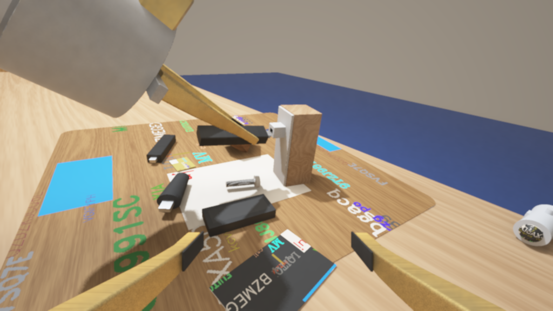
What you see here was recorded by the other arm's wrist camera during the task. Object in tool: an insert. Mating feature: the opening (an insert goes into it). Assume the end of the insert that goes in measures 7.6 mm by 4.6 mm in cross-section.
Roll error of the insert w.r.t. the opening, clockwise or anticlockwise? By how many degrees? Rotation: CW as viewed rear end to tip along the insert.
Unclear from this view: probably between 67 degrees clockwise and 3 degrees anticlockwise. I'd look again from closer, or from another side.

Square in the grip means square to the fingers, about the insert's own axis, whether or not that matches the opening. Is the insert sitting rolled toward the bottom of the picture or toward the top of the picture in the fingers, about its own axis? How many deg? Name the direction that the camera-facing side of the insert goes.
Unclear from this view: somewhere between 0 degrees and 70 degrees down. A closer look or another angle would help.

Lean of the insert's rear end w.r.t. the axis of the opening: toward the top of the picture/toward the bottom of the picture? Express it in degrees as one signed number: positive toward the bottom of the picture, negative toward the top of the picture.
-2

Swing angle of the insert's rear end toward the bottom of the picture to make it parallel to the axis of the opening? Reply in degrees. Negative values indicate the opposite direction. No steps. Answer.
+2

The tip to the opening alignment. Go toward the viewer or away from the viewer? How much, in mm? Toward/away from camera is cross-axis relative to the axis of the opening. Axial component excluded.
Unclear from this view: probably between 5.0 mm toward and 9.0 mm away. A closer look or another angle would help.

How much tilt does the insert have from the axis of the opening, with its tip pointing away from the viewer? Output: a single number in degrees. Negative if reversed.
+8
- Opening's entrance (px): (271,130)
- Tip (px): (269,134)
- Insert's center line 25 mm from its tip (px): (249,134)
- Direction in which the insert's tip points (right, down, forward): [0.87, -0.06, 0.49]
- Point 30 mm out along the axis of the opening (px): (246,132)
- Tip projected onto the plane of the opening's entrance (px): (272,134)
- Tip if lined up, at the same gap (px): (268,130)
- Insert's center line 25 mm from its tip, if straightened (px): (248,135)
